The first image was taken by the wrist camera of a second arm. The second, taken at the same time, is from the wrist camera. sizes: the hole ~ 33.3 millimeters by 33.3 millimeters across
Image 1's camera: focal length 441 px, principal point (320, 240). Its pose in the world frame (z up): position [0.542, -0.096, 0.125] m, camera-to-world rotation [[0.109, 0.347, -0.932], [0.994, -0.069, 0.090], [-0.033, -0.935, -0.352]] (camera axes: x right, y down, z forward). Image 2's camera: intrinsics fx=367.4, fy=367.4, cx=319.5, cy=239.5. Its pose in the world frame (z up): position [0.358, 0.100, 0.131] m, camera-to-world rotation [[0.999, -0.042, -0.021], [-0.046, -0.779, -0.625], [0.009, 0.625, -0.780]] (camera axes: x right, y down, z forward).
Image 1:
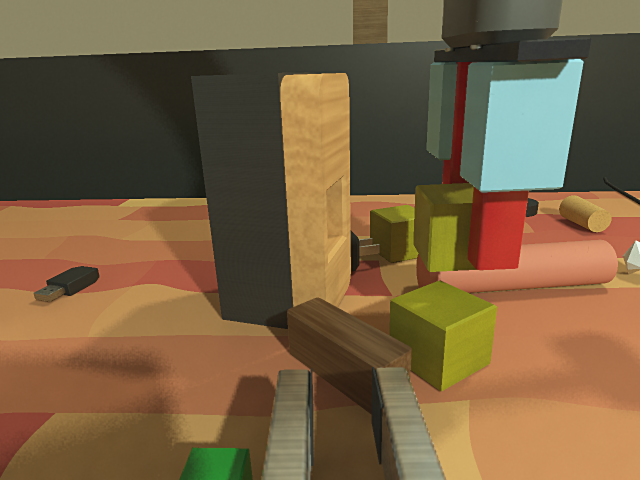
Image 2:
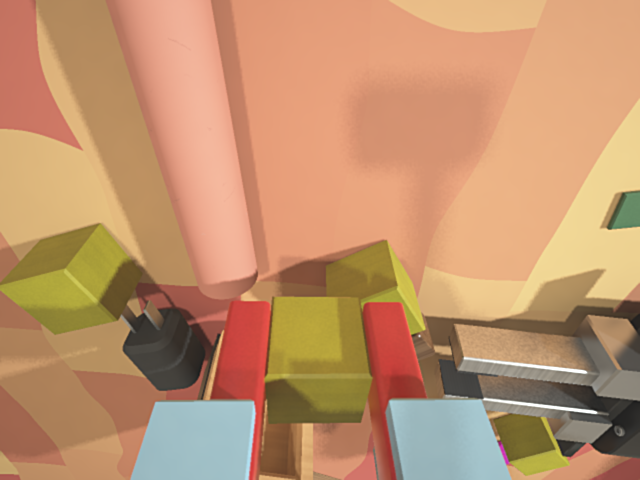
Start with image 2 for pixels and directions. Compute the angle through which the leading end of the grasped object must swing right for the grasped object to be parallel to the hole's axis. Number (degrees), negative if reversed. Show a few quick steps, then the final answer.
Leading end at (314, 381)
30 mm back along its center line: (317, 333)
If it were straight, that would be at (345, 336)
The difference has a component of 27.5 px left
At about 2.88 px/mm, that's 27.5 / 2.88 = 9.5 mm
Its back end leans asin(9.5 / 30) = 18° that way, so its leading end points right
So: -18
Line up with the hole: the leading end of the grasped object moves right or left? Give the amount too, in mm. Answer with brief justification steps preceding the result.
Leading end at (314, 381), hole at (262, 427)
Gap along the axis ≈ 43.3 mm
Pushed straight in, it lands at (280, 430)
Its miss has a component of 17.6 px right
Scale that way ≈ 2.19 px/mm
Offset = 17.6 / 2.19 = 8.0 mm
So: 8.0 mm left
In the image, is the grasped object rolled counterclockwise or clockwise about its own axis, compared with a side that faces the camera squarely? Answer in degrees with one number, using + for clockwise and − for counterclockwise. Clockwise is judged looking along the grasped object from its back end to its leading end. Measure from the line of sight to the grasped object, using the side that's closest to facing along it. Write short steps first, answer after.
Across its leading end, its midline runs from (274, 381) to (353, 381)
Square to the camera, that would run from (274, 378) to (353, 384)
So it's rolled about 5° counterclockwise
So: -5
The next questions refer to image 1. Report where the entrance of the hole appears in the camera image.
(337, 216)
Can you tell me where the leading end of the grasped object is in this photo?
(421, 226)
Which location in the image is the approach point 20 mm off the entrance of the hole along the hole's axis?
(375, 218)
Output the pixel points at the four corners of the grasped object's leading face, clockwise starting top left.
(415, 187), (430, 206), (427, 269), (413, 244)
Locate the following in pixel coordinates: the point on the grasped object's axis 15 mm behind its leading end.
(452, 225)
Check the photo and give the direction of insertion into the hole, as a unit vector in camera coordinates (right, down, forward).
[-0.95, -0.08, 0.29]
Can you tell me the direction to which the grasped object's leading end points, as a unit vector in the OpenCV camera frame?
[-1.00, 0.05, 0.00]
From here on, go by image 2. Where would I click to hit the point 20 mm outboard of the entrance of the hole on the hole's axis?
(275, 406)
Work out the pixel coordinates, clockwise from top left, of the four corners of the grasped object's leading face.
(276, 347), (349, 347), (357, 421), (271, 422)
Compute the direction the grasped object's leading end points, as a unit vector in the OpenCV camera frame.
[-0.05, 0.77, 0.63]
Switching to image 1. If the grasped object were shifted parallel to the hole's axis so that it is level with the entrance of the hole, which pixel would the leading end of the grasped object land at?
(333, 221)
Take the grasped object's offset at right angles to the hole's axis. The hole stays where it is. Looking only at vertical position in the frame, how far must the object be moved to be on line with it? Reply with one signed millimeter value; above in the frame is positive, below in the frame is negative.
+2.5 mm
